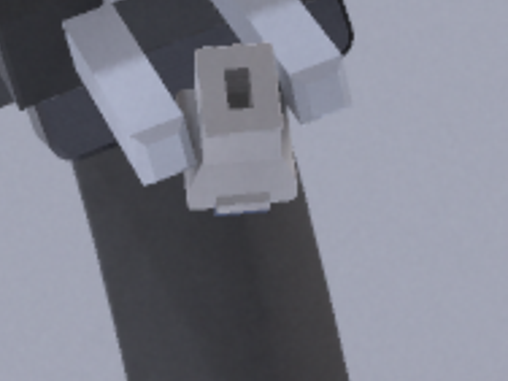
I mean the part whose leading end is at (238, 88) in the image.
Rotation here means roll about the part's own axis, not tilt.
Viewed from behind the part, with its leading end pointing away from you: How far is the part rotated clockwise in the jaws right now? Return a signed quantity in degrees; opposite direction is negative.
-16.6

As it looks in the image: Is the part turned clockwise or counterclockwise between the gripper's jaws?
Clockwise

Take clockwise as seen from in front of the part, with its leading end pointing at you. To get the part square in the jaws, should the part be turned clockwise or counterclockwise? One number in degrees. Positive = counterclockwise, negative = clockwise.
16.6
